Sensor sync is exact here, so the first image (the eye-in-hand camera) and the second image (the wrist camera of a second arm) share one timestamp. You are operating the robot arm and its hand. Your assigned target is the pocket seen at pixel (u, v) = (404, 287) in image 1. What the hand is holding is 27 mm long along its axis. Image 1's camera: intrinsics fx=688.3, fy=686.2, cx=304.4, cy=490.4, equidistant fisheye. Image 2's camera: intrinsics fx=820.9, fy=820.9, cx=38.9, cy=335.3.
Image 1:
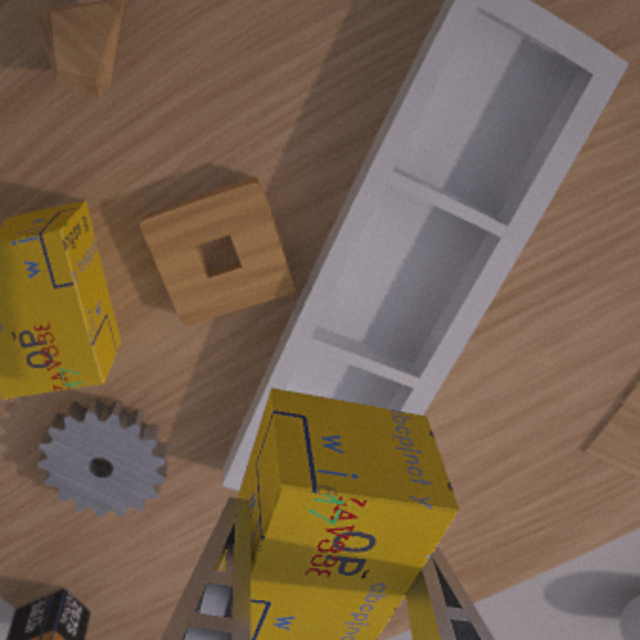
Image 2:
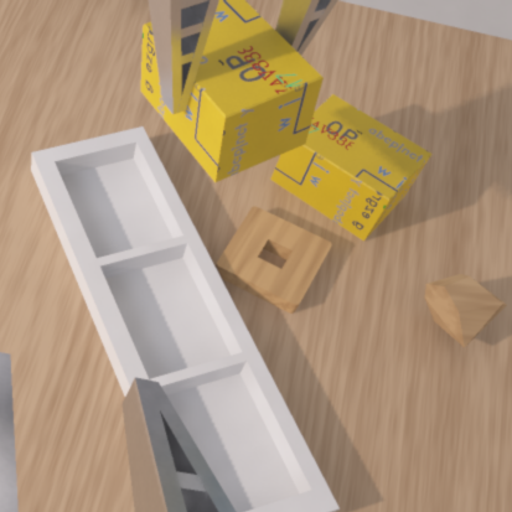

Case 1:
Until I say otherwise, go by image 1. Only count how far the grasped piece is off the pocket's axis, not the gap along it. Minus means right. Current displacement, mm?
31.9 mm

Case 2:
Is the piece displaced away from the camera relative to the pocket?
Yes

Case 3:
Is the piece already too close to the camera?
No

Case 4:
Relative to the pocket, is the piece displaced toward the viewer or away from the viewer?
Away from the viewer

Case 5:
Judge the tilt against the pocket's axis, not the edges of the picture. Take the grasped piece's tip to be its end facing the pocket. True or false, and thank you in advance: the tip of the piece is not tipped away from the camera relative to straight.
True

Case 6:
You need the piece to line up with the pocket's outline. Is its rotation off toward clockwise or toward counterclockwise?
It's off toward counterclockwise.
